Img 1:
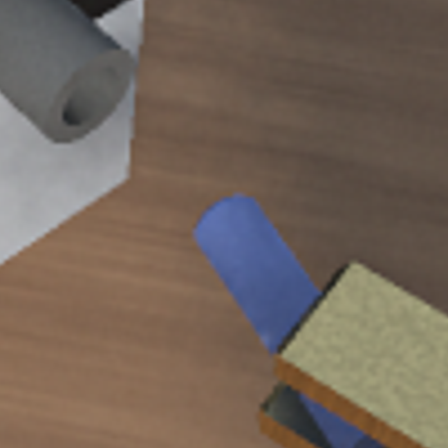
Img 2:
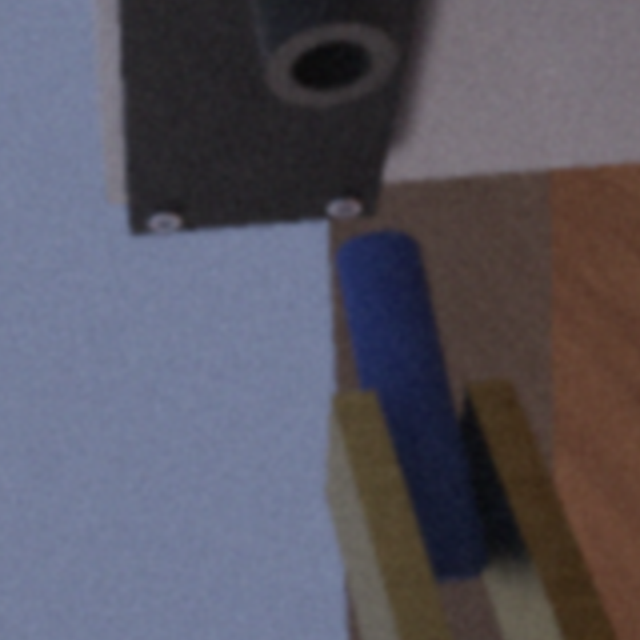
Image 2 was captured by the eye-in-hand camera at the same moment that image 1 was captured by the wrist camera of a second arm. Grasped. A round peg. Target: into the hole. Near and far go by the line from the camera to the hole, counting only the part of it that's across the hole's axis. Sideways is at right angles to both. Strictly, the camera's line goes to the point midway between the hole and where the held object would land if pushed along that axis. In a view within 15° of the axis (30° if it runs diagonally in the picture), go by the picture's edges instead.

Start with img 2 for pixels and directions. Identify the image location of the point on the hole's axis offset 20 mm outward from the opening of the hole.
[365, 208]
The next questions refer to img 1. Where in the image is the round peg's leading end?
[221, 214]
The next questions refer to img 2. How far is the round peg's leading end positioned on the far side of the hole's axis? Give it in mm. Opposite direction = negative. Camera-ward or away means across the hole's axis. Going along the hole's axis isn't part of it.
-0.1
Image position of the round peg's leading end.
[375, 241]
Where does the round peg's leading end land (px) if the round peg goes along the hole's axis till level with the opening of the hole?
[332, 65]
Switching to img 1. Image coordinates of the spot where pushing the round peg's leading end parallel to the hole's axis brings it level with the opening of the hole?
[91, 97]
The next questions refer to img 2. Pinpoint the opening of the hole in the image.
[331, 66]
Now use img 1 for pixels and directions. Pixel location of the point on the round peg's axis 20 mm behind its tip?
[307, 340]
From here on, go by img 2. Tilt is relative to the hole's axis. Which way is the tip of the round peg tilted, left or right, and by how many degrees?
Right, 2 degrees
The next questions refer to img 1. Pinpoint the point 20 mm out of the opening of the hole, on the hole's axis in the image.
[196, 192]
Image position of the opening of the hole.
[90, 97]
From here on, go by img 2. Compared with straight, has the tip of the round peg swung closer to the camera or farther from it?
closer
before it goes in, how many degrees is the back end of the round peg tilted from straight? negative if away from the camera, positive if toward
-13°
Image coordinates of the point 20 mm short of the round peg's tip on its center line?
[413, 429]
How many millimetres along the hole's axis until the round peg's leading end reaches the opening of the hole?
24.3 mm
